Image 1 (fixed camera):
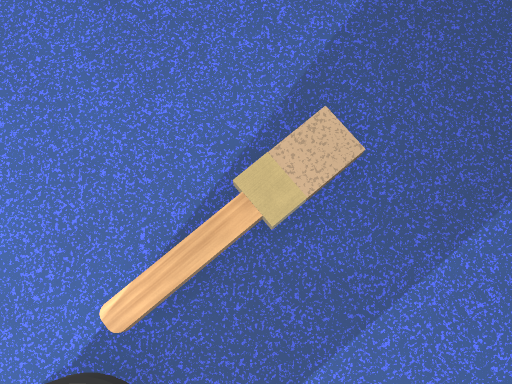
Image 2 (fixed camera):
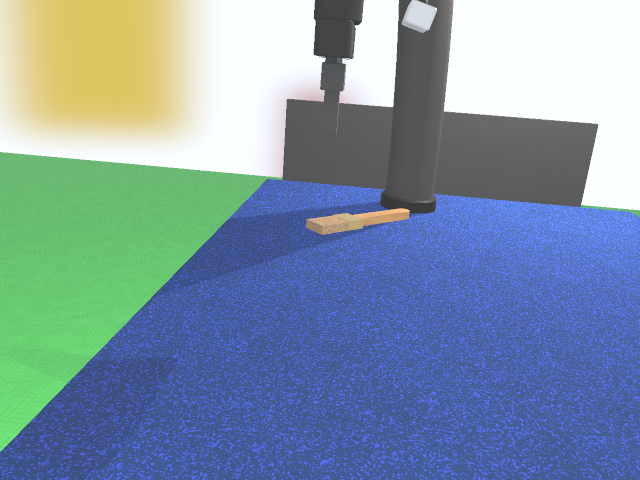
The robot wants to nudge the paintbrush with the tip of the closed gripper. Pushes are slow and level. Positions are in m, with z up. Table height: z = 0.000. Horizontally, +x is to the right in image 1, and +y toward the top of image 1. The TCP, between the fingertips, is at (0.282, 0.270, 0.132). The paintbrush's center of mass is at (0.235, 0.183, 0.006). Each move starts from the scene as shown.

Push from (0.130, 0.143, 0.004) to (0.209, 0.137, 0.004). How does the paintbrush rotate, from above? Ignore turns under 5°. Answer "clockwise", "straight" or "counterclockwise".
counterclockwise

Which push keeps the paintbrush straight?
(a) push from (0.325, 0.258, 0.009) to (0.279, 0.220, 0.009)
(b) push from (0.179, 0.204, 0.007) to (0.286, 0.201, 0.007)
(a)

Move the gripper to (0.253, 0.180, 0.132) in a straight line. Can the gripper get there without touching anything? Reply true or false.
true

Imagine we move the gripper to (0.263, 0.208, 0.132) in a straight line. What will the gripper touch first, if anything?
Nothing

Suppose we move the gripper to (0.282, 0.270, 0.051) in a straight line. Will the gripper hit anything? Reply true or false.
false

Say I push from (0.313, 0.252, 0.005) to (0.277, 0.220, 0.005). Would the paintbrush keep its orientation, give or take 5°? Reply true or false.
true

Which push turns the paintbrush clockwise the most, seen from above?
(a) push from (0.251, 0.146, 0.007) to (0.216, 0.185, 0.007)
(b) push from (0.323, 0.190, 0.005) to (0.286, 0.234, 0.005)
(a)

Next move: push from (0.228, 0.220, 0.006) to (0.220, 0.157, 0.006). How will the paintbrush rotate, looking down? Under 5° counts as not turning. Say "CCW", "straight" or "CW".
CCW

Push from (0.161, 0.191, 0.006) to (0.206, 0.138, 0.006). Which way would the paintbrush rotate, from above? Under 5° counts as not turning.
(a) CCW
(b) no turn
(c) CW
a

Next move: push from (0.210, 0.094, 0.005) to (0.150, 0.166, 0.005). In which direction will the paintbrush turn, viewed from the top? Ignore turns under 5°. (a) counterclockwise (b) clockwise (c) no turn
b

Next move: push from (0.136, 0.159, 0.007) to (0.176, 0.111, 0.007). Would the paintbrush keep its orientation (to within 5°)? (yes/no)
no

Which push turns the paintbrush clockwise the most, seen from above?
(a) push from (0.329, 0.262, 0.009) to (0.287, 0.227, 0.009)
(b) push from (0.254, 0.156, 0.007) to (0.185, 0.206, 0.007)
(b)

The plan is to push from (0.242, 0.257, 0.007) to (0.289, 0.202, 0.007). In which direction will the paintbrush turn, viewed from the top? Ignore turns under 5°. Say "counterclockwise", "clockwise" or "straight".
clockwise

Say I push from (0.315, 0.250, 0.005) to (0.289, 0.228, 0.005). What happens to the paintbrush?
It slides along with almost no turn.

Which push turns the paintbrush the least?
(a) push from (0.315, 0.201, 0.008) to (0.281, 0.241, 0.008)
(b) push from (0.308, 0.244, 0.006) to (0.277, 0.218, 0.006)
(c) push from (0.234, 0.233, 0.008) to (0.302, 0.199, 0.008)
(b)
